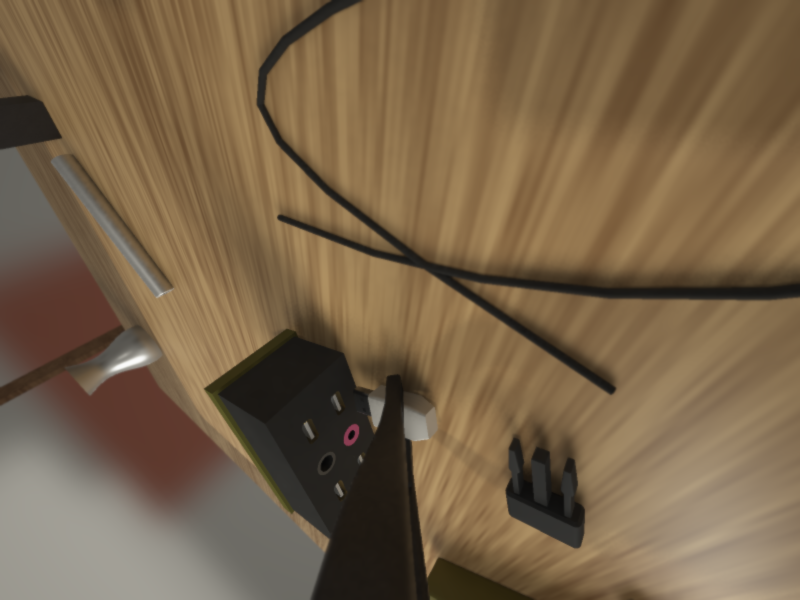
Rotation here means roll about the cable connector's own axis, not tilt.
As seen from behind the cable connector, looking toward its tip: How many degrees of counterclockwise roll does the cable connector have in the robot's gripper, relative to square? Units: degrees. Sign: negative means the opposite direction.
0

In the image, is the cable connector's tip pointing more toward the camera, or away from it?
away

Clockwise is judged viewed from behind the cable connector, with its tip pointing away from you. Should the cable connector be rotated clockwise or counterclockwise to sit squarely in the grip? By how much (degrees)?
0 degrees
